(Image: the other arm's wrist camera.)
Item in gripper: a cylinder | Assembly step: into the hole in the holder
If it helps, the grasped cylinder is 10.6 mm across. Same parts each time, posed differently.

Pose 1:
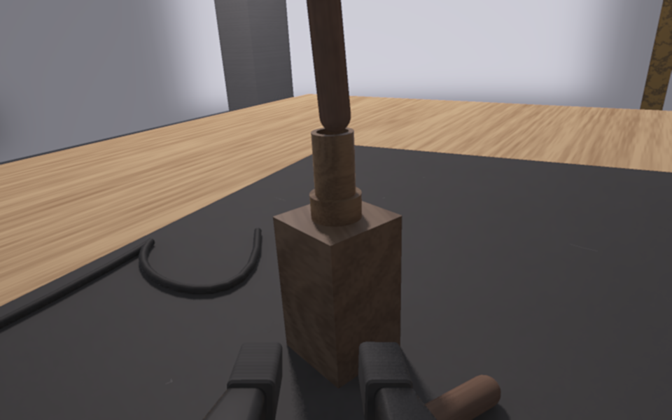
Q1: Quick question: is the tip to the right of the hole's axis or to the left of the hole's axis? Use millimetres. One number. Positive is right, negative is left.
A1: +1
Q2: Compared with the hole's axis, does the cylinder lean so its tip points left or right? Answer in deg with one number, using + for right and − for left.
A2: +3
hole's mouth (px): (332, 131)
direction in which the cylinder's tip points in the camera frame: [0.10, 0.93, 0.35]

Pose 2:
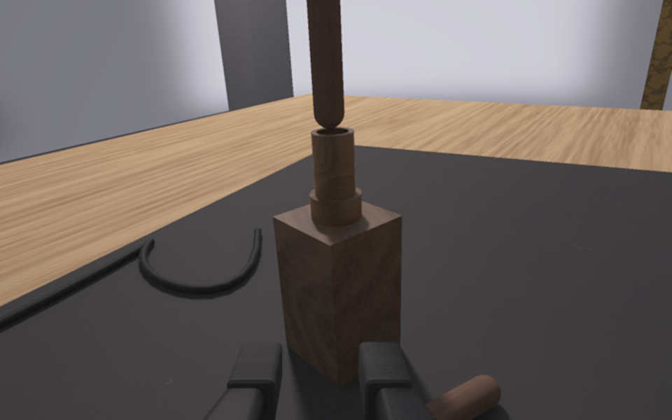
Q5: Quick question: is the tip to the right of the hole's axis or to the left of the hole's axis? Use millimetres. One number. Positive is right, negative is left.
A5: -1
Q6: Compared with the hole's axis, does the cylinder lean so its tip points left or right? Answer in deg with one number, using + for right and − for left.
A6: 0
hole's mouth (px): (332, 131)
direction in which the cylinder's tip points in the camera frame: [0.04, 0.92, 0.38]

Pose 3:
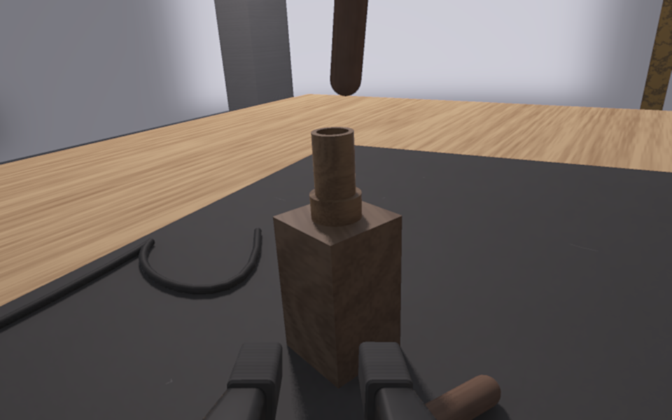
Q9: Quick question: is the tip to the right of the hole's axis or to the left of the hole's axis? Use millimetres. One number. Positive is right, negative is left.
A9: +5
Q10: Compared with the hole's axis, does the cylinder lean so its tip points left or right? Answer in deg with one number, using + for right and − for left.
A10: -6
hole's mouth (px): (332, 131)
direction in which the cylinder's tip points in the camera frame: [-0.06, 0.91, 0.42]

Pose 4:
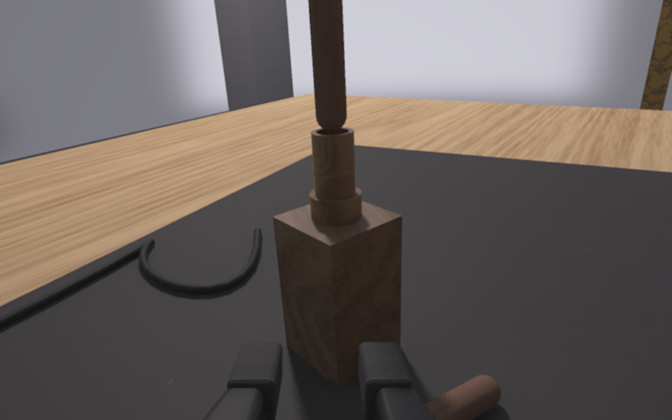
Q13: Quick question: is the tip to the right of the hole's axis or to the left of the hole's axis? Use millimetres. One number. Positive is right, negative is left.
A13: 0
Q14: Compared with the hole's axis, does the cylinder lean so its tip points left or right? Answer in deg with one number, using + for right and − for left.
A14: 0
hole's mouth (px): (332, 131)
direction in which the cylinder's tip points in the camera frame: [0.05, 0.92, 0.38]

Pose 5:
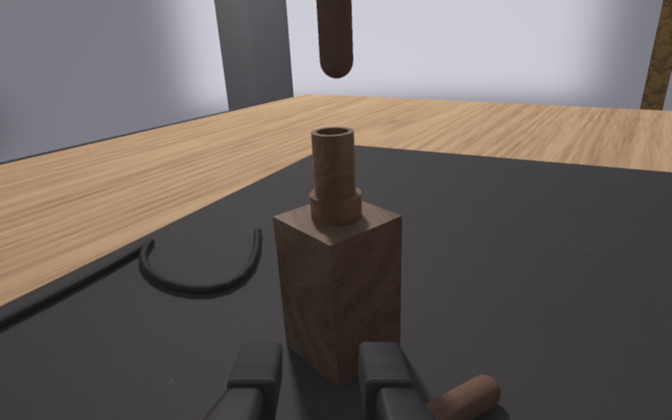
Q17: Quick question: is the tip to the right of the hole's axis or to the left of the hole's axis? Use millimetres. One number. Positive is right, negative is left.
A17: +2
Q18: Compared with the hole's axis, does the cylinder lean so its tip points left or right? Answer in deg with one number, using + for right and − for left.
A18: 0
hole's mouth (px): (332, 131)
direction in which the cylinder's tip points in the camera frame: [0.05, 0.92, 0.39]

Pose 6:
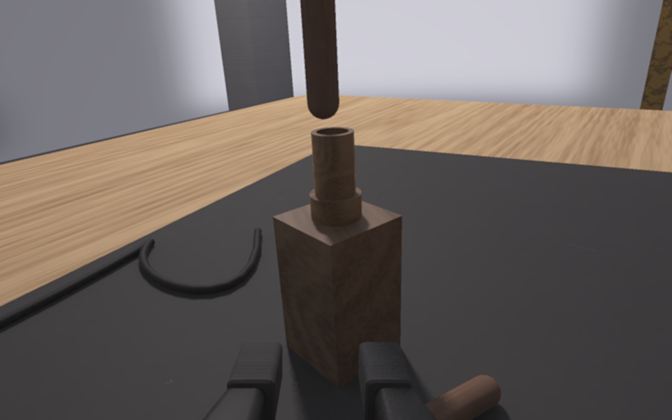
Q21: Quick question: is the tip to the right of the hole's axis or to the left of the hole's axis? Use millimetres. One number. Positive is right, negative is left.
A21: -3
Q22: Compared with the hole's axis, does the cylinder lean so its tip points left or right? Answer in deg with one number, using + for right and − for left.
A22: 0
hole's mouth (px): (332, 131)
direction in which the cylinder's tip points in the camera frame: [0.04, 0.92, 0.38]
